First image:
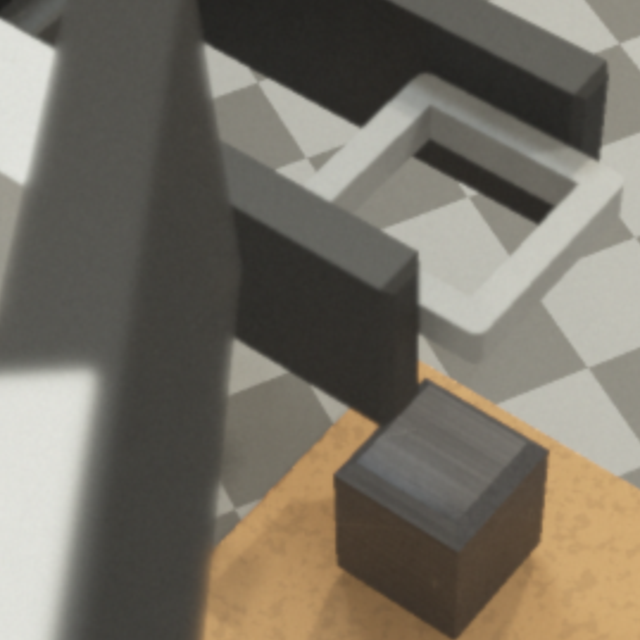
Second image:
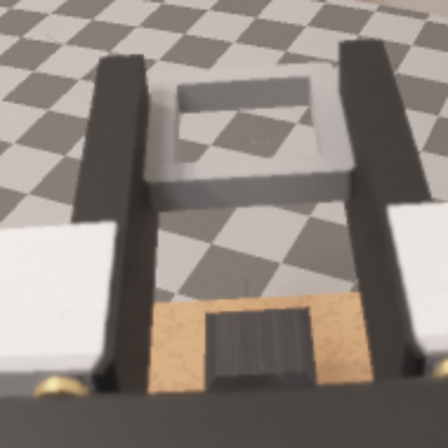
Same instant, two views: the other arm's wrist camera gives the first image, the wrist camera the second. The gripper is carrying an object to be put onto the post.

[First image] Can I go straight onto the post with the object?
Yes. It's lined up and straight, so guide it straight on.
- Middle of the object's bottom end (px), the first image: (449, 231)
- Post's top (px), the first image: (441, 452)
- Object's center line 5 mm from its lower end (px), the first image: (449, 198)
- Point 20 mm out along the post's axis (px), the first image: (444, 347)
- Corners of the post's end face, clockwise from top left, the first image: (429, 384), (527, 442), (455, 522), (356, 461)
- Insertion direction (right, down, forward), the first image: [0.03, 0.60, 0.80]
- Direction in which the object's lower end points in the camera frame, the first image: [0.03, 0.60, 0.80]
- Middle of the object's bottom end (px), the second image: (247, 147)
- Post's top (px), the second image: (258, 341)
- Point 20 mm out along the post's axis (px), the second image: (254, 253)
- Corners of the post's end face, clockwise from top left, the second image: (215, 312), (299, 307), (305, 371), (215, 376)
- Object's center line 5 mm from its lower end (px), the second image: (245, 117)
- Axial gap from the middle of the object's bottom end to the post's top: 39.8 mm
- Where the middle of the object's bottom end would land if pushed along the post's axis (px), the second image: (258, 340)
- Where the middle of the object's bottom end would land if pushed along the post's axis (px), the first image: (442, 452)
